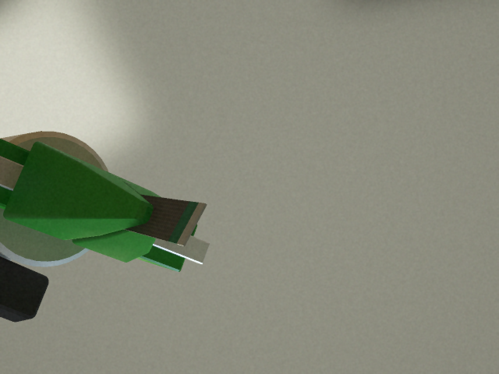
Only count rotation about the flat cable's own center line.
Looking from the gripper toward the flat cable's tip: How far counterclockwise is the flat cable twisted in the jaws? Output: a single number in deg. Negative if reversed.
8
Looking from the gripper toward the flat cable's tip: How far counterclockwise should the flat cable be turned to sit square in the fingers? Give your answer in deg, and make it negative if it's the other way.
-8
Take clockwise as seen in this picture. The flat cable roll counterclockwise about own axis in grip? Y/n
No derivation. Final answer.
no
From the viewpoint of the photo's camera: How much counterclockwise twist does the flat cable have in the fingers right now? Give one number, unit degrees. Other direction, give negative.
-8
